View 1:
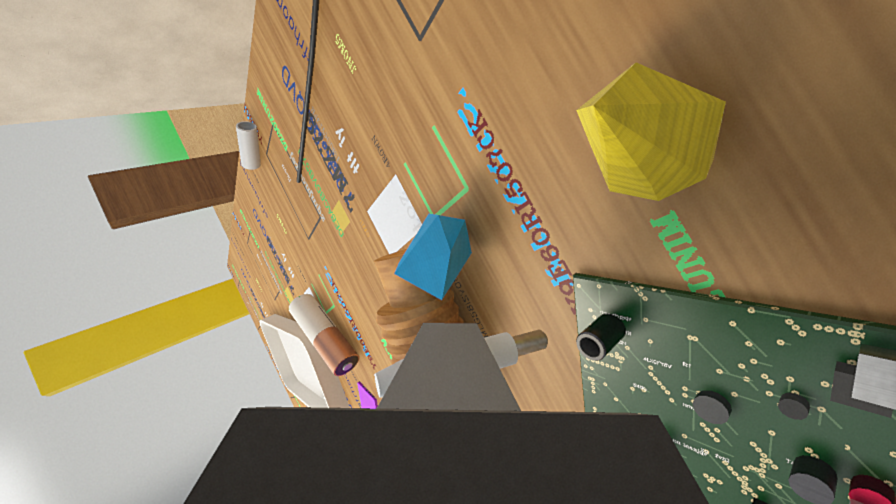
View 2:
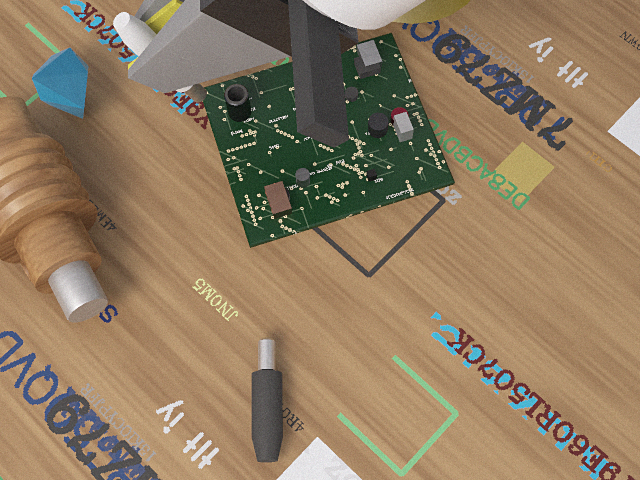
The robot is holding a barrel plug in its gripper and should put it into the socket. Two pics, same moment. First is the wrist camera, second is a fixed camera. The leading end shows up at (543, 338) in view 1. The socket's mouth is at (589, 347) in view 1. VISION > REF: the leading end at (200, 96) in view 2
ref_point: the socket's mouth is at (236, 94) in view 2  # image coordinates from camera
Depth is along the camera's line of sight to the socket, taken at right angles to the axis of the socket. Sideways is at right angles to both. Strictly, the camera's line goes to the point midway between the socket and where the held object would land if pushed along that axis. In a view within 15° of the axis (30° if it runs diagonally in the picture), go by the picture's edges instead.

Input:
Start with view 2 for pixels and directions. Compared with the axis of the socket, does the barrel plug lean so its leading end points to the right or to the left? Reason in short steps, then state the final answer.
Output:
Leading end at (200, 96)
30 mm back along its center line: (152, 50)
If it were straight, that would be at (187, 46)
The difference has a component of 35.0 px to the left
At about 3.29 px/mm, that's 35.0 / 3.29 = 10.6 mm
Its tail end leans asin(10.6 / 30) = 21° that way, so its leading end points to the right
=> Right

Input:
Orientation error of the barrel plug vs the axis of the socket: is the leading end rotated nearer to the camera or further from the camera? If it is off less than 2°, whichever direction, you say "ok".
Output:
Nearer
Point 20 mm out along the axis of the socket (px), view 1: (546, 388)
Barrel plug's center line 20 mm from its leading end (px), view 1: (479, 356)
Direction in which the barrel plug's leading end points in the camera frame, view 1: [0.93, -0.16, 0.33]
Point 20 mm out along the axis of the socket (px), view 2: (229, 62)
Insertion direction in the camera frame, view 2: [0.02, 0.37, 0.93]
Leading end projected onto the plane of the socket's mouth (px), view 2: (202, 101)
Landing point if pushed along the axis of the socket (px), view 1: (551, 332)
